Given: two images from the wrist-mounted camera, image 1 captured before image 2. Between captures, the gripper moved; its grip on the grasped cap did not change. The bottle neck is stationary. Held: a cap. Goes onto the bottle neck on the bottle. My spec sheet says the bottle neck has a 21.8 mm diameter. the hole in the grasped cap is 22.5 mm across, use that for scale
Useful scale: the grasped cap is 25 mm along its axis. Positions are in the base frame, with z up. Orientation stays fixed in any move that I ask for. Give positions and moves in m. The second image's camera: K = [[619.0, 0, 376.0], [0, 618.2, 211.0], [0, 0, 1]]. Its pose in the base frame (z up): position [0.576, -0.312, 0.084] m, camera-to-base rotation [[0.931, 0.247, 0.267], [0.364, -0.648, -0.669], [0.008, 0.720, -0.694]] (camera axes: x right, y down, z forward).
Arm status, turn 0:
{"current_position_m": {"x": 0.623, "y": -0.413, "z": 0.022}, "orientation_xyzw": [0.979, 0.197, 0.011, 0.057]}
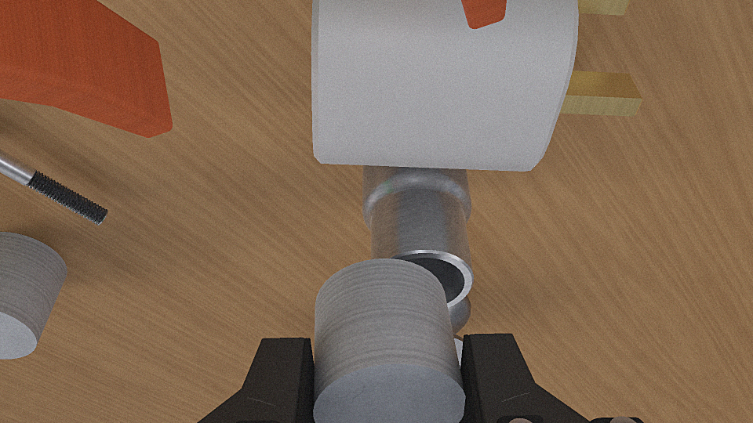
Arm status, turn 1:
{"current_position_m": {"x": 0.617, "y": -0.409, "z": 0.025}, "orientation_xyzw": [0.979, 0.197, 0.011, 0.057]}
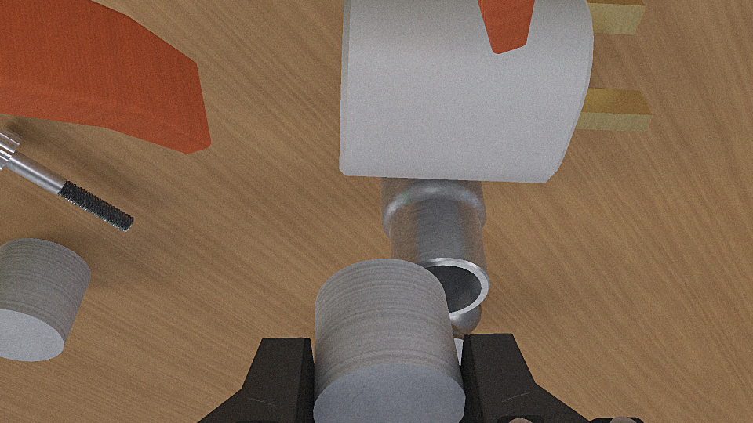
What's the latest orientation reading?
[0.979, 0.197, 0.011, 0.057]

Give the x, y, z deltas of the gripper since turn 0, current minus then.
{"x": -0.006, "y": 0.004, "z": 0.003}

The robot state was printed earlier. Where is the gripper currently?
{"x": 0.617, "y": -0.409, "z": 0.025}

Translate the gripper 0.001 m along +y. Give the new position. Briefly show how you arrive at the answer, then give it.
Now at {"x": 0.617, "y": -0.409, "z": 0.025}
Move by {"x": 0.000, "y": 0.001, "z": 0.000}
x: 0.617 + 0.000 = 0.617
y: -0.409 + 0.001 = -0.408
z: 0.025 + 0.000 = 0.025
Answer: {"x": 0.617, "y": -0.408, "z": 0.025}
